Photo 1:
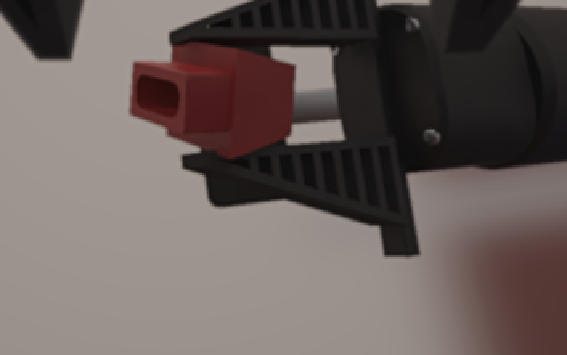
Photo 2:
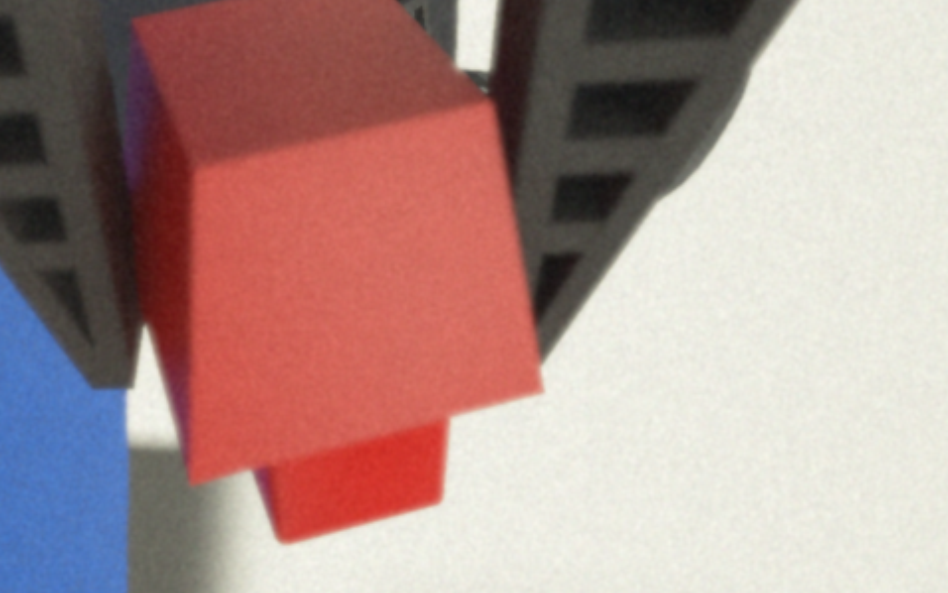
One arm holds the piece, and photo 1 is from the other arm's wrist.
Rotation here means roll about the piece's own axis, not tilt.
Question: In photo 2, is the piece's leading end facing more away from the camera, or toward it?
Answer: away

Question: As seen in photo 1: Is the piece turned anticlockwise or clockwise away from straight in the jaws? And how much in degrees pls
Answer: clockwise, 16.6°
